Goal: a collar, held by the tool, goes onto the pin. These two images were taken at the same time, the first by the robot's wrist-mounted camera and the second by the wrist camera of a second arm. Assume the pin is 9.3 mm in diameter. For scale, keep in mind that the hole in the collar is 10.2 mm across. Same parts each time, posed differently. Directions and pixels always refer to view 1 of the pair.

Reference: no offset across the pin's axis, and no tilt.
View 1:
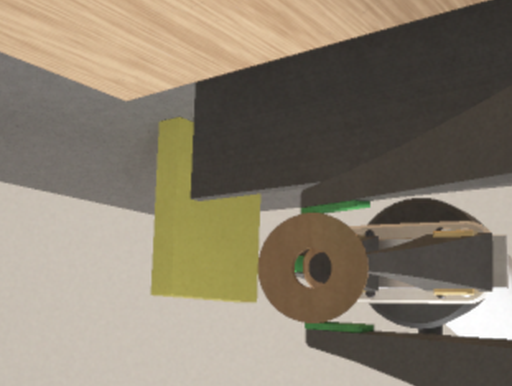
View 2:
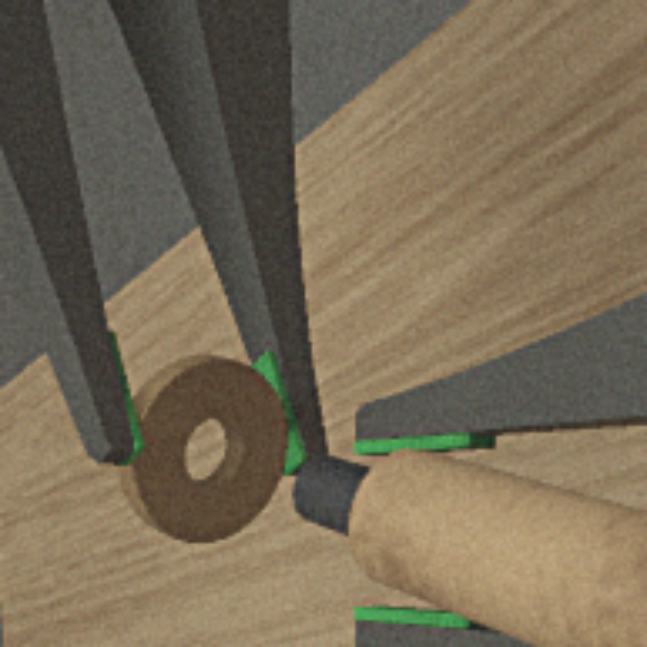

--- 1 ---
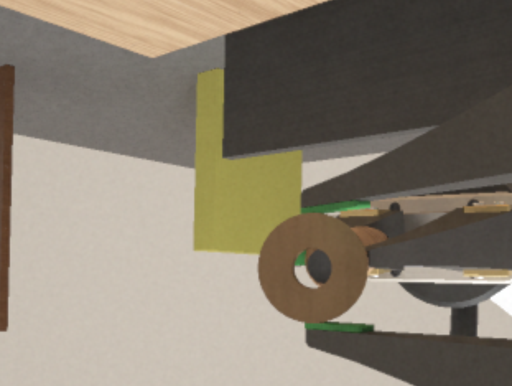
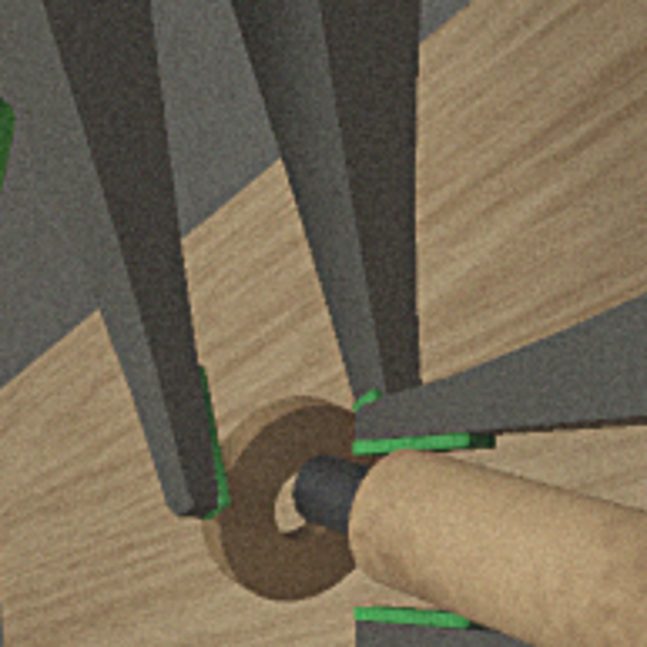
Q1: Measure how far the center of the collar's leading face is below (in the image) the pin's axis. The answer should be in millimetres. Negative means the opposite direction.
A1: 1
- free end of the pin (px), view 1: [324, 265]
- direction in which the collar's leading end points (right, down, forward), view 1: [0.22, -0.01, 0.98]

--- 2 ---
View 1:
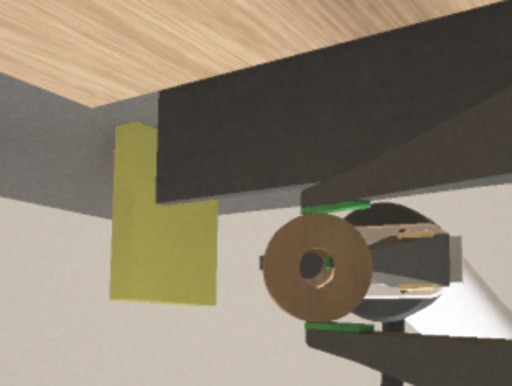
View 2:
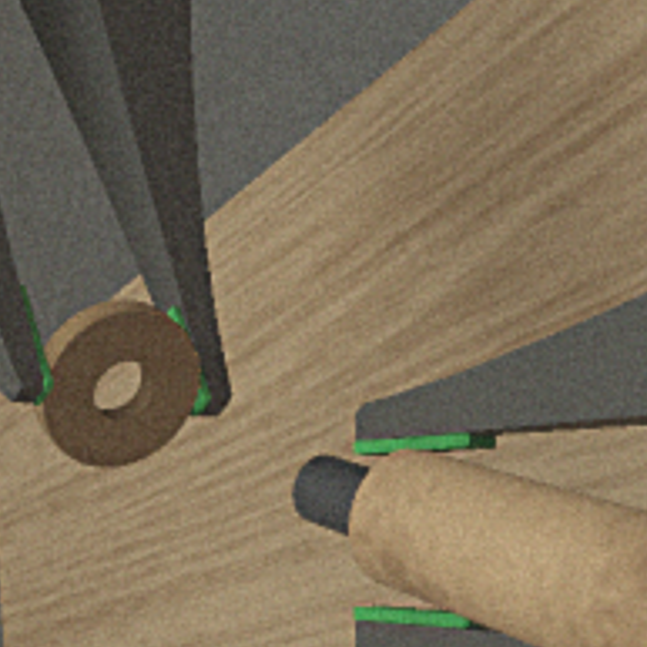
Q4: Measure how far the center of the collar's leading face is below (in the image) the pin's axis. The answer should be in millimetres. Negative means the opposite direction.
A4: 1
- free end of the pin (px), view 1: [307, 265]
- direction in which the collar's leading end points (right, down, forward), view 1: [-0.11, 0.06, 0.99]

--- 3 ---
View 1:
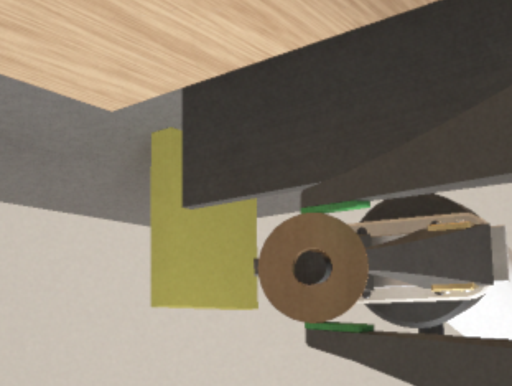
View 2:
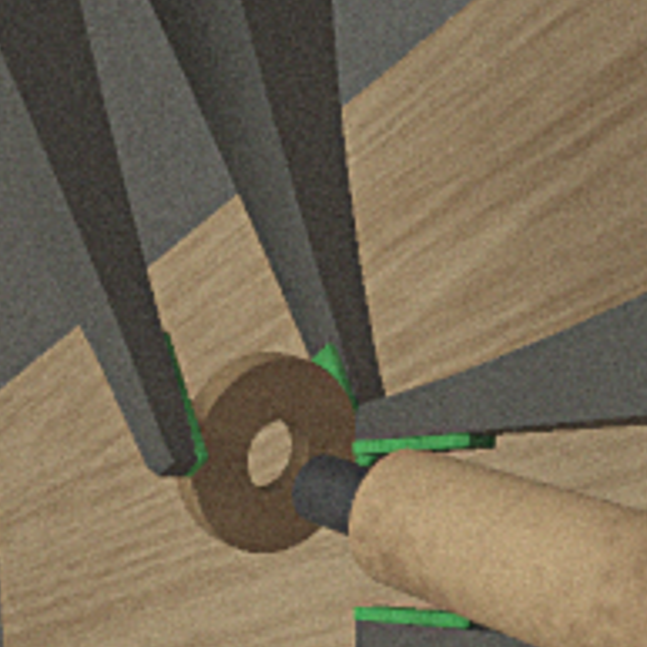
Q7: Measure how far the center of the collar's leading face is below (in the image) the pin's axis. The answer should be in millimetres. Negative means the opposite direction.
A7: 0
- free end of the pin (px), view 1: [309, 268]
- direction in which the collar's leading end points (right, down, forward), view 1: [0.20, 0.05, 0.98]
